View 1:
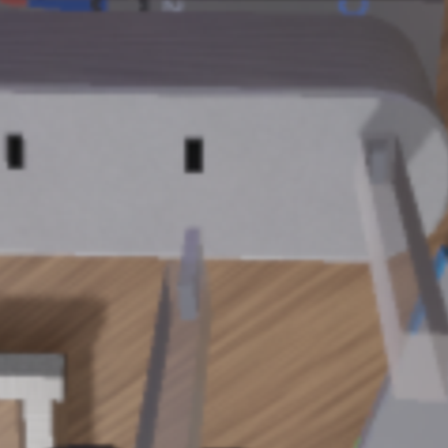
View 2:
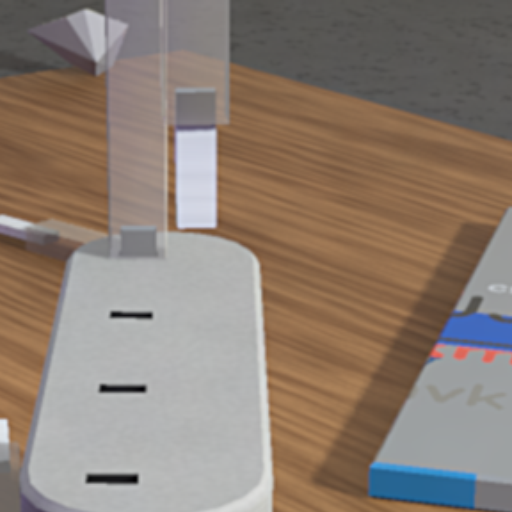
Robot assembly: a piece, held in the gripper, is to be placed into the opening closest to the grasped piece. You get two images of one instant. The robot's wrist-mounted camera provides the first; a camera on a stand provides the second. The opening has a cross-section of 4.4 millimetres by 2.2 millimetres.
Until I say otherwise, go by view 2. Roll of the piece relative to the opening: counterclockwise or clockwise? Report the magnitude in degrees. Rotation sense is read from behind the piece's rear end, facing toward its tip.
counterclockwise, 6°
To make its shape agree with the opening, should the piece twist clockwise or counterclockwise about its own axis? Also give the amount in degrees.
clockwise, 6°
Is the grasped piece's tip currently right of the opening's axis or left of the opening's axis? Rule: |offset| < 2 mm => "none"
right
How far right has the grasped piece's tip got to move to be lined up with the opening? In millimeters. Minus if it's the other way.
-6.7
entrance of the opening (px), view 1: [193, 154]
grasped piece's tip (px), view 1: [194, 243]
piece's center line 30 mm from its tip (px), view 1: [176, 384]
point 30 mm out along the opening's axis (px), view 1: [181, 273]
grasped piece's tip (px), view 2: [196, 225]
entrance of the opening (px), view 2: [131, 315]
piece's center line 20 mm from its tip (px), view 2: [194, 30]
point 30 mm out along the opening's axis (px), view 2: [127, 25]
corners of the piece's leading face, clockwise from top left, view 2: [176, 223], [214, 222], [216, 227], [177, 228]
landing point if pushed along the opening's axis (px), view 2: [196, 314]
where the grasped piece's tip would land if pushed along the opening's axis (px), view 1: [198, 207]
